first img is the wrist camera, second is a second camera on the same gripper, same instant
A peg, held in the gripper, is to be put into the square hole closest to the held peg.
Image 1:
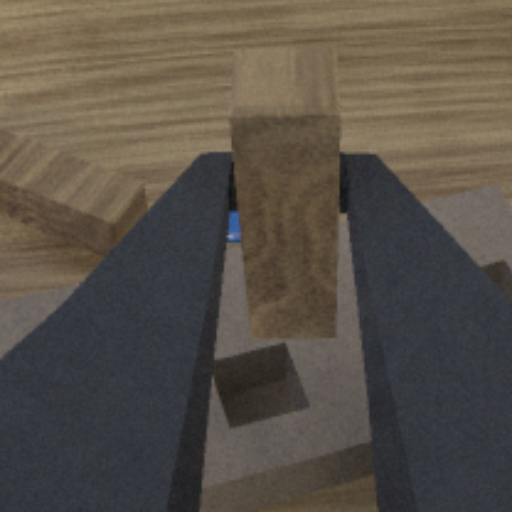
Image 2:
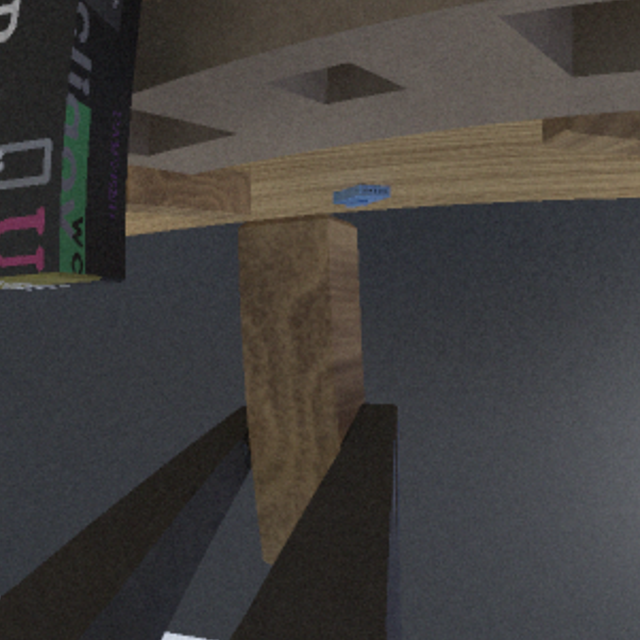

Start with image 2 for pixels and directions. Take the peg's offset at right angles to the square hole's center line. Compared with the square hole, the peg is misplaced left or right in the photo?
Left

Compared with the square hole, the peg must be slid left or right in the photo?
Right

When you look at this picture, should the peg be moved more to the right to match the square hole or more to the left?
right

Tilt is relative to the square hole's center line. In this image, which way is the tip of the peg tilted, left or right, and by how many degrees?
Left, 2 degrees

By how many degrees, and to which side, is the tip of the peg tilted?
2° to the left

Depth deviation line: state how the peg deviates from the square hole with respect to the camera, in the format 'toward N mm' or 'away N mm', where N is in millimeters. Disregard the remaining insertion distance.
away 5.9 mm

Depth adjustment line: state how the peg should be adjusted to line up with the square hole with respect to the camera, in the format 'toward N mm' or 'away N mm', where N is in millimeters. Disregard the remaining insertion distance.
toward 5.9 mm

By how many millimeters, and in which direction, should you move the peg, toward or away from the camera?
5.9 mm toward the camera
